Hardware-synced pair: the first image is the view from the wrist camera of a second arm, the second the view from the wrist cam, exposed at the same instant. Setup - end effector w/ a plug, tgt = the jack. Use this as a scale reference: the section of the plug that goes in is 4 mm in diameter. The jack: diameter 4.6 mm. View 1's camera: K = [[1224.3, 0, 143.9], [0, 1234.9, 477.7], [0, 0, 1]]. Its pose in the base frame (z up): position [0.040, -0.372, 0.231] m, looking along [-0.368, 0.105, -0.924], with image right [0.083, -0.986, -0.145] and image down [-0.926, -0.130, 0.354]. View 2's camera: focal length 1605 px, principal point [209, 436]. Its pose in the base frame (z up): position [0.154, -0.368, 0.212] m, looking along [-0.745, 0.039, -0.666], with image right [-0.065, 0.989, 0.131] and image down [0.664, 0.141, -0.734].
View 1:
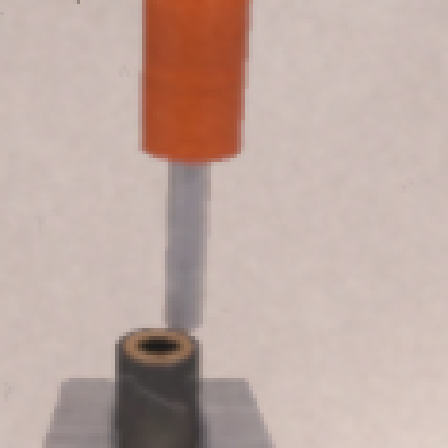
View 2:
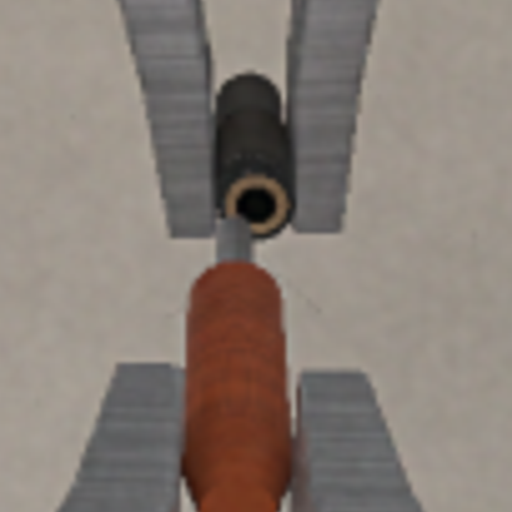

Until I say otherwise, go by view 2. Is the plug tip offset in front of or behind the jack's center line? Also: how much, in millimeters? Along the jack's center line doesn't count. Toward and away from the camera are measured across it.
Behind, 2.4 mm
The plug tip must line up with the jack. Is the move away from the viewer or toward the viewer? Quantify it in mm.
Toward, 2.4 mm
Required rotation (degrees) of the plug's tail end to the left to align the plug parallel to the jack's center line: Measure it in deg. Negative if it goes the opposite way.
-0.7
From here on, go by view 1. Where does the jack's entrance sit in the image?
[158, 346]
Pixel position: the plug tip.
[183, 327]
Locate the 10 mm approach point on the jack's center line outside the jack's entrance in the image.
[160, 249]
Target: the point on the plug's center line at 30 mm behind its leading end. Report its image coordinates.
[196, 9]
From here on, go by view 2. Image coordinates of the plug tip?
[234, 230]
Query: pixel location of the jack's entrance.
[256, 205]
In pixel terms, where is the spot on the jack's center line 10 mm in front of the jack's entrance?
[259, 242]
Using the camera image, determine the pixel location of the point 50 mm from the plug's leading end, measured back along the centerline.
[237, 476]
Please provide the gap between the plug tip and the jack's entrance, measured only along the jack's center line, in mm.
0.9 mm
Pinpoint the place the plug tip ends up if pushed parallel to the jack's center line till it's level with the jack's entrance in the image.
[233, 227]
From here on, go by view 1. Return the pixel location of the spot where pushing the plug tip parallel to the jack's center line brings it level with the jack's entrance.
[182, 335]
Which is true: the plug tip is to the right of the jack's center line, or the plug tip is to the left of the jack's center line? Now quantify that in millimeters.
Right, 2.4 mm
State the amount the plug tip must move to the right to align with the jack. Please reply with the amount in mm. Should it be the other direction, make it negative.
-2.4
